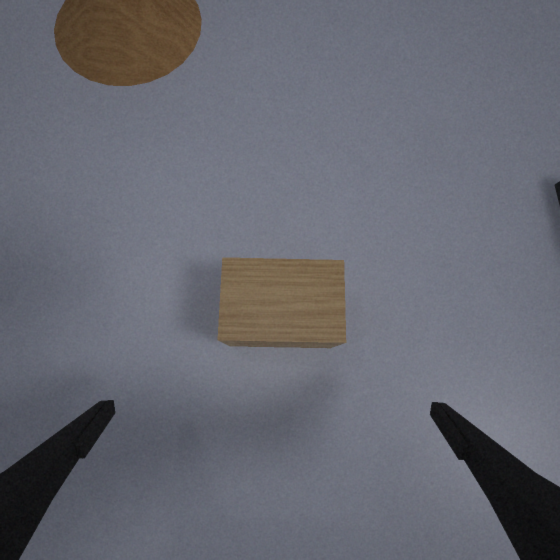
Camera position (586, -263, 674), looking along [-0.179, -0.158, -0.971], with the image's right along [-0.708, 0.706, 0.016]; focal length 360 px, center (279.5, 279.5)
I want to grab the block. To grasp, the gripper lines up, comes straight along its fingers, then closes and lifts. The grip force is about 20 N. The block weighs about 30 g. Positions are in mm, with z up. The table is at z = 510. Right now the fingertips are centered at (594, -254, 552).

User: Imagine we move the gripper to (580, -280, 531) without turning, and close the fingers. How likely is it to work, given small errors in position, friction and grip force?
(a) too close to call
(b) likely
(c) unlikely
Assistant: b

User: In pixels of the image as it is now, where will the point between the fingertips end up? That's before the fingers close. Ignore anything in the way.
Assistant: (253, 326)

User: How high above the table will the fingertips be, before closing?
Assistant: 21 mm

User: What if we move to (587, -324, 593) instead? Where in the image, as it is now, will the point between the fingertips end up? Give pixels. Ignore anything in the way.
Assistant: (96, 189)
